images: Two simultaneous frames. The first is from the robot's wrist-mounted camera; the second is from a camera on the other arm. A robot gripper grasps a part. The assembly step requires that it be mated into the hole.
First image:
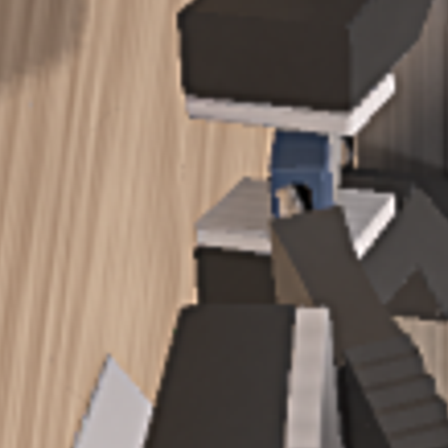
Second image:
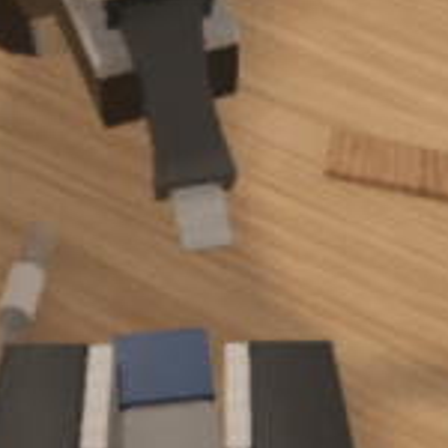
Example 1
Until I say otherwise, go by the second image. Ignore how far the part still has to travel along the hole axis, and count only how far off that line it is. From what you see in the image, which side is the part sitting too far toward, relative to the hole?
The right

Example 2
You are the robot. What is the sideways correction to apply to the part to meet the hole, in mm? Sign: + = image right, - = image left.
-6.4 mm

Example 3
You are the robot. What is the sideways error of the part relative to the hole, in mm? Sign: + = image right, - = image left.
+6.4 mm

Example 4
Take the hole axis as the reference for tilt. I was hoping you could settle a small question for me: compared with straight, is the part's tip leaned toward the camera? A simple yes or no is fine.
No

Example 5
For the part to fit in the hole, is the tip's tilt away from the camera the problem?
Yes

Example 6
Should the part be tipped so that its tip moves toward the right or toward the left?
Its tip should move toward the left.

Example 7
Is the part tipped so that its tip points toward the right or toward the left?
Its tip points toward the right.
